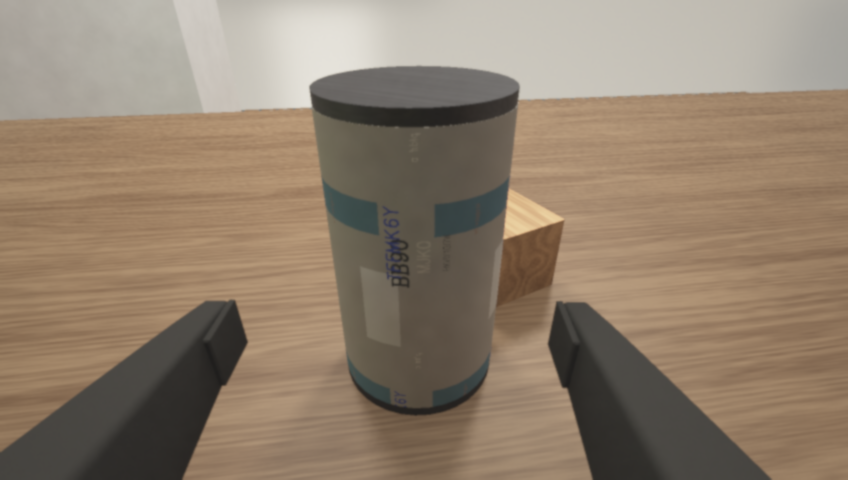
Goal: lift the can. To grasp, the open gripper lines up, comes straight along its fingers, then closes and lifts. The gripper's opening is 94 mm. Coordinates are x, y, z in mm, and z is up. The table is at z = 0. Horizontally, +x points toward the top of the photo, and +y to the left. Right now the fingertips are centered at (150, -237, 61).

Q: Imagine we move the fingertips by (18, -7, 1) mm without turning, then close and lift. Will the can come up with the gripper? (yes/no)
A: no

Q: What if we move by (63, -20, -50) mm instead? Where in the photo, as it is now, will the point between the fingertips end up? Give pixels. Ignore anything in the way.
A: (448, 311)

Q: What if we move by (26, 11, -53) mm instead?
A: (378, 373)
